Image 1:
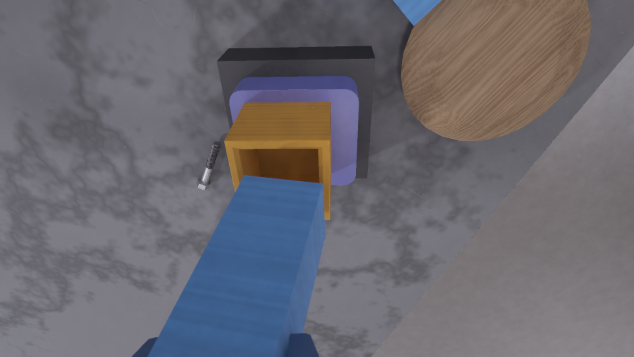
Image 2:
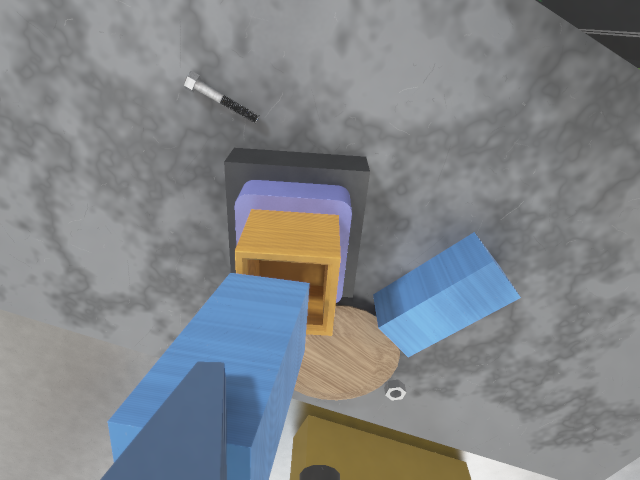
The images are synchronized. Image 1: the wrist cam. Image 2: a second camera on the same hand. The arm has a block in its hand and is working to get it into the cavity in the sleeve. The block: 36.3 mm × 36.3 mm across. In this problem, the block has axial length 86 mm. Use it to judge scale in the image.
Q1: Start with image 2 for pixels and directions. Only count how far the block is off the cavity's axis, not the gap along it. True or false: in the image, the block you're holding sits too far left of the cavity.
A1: True

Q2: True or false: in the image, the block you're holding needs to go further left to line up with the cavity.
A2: False

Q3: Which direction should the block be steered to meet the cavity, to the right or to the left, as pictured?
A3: It should be steered to the right.

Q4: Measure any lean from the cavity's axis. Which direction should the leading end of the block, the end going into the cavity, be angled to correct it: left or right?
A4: left

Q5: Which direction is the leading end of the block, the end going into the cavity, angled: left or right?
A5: right

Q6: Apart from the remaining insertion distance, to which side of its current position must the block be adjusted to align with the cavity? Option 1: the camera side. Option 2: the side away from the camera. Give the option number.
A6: 1

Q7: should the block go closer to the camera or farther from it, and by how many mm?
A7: closer to the camera, 4.2 mm

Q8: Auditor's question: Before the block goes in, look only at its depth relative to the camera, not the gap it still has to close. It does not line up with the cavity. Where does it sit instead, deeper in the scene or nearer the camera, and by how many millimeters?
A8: Deeper in the scene, 4.2 mm

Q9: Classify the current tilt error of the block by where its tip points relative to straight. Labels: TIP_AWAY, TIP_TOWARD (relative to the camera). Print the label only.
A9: TIP_AWAY

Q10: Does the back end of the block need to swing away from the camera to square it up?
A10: Yes

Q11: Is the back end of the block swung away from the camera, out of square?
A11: No
